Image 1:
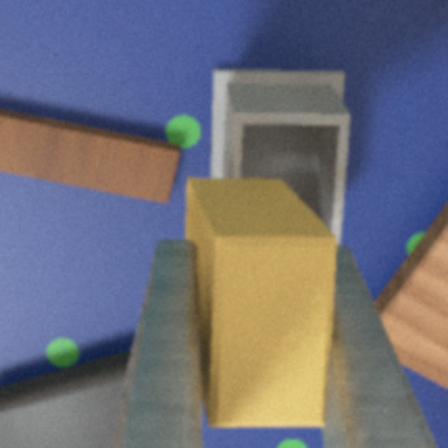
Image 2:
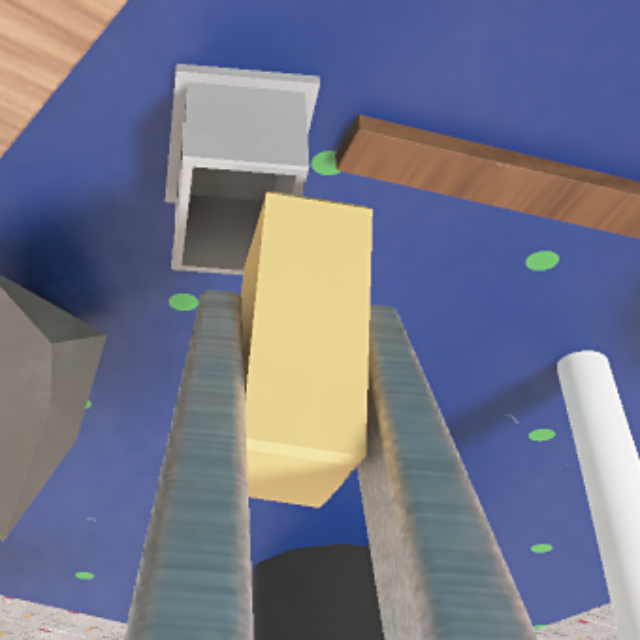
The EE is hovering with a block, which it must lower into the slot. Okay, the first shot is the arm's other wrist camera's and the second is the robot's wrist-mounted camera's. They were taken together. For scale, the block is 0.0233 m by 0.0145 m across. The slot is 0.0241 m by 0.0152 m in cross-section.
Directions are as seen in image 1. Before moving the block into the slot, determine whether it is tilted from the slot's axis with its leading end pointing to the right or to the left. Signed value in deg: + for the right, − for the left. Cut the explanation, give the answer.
-7
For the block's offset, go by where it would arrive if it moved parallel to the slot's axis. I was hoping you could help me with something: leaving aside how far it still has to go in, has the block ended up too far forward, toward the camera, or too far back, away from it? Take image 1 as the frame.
back
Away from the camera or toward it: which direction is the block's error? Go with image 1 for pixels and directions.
Away from the camera.
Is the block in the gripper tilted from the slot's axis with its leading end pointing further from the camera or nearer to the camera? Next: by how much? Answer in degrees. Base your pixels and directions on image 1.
further, 9 deg
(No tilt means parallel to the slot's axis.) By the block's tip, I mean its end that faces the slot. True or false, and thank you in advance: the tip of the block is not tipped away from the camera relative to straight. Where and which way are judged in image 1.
False
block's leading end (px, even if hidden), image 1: [230, 250]
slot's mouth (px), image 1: [287, 195]
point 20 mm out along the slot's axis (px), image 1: [305, 253]
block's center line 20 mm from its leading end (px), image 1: [252, 293]
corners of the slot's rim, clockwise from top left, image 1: [242, 123], [339, 125], [329, 263], [237, 262]
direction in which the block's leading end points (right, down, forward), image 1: [-0.09, -0.10, 0.99]
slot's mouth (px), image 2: [235, 223]
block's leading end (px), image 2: [304, 235]
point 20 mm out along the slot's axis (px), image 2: [233, 334]
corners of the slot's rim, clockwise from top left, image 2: [192, 166], [296, 175], [274, 273], [181, 265]
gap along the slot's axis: 6.5 mm
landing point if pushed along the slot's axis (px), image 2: [302, 200]
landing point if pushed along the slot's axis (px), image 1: [227, 232]
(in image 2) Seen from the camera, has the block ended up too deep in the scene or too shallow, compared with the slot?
Too shallow
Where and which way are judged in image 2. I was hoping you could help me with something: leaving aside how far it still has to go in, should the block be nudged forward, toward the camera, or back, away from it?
back
